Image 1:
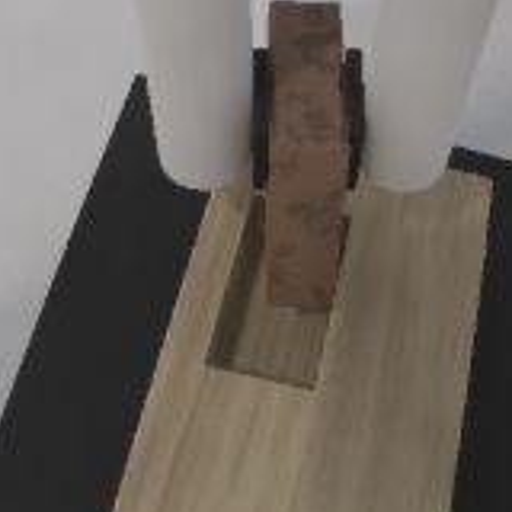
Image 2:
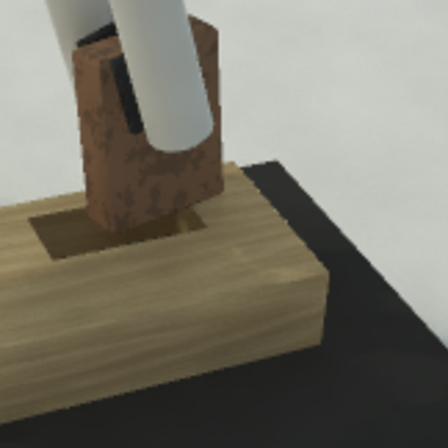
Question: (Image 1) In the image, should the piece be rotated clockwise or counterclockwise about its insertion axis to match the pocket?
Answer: clockwise
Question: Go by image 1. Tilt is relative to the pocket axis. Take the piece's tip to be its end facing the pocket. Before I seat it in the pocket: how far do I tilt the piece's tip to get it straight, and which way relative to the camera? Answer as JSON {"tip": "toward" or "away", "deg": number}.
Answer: {"tip": "toward", "deg": 3}
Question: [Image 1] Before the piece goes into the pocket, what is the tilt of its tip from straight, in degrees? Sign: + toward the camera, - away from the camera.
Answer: -3°
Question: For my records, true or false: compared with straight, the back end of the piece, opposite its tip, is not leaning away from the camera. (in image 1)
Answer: True
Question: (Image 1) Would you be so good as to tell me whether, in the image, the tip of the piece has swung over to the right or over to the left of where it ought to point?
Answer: It has swung 5° over to the right.
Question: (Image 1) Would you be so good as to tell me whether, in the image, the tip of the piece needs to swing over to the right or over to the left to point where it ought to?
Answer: It needs to swing 5° over to the left.
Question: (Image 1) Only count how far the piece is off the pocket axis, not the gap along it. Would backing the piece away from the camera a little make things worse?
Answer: Yes
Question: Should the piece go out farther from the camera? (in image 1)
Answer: No
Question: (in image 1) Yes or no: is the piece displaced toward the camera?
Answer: No
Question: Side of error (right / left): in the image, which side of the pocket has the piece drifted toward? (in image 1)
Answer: Right
